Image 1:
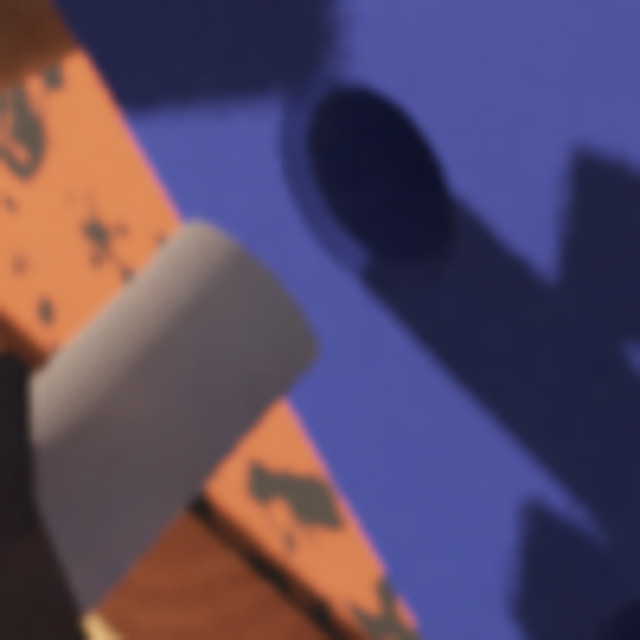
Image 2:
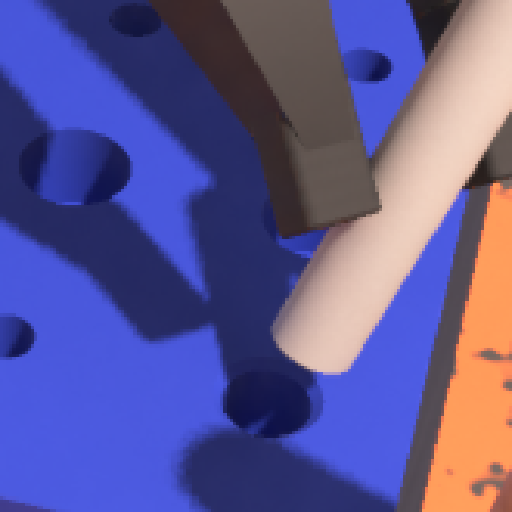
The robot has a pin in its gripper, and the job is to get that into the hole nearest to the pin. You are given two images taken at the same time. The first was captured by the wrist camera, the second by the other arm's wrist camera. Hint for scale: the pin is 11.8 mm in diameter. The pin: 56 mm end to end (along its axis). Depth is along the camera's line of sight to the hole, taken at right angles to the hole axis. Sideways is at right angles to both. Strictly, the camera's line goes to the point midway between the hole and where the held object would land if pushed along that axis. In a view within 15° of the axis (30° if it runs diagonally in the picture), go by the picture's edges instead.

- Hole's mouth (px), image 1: [364, 183]
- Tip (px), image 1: [248, 293]
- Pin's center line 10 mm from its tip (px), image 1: [144, 405]
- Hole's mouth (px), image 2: [267, 396]
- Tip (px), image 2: [311, 344]
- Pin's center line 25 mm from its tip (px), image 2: [401, 196]
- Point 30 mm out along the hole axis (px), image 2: [297, 236]
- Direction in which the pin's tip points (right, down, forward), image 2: [-0.35, 0.71, 0.61]
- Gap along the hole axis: 10 mm
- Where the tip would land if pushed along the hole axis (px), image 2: [301, 393]
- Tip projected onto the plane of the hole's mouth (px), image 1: [346, 234]
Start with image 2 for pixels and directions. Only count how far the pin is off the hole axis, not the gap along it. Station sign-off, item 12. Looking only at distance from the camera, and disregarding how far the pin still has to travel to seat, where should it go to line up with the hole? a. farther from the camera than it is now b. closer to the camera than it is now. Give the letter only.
b
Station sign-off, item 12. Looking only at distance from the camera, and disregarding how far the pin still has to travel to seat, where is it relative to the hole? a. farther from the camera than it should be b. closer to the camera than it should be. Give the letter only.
a
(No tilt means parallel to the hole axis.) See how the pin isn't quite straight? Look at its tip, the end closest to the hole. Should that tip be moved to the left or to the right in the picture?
Right
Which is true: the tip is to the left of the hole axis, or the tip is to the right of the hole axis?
Right
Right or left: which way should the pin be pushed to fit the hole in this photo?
It should be pushed to the left.
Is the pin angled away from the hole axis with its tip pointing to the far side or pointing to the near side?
Near side
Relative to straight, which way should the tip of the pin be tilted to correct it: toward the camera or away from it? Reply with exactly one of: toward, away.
away
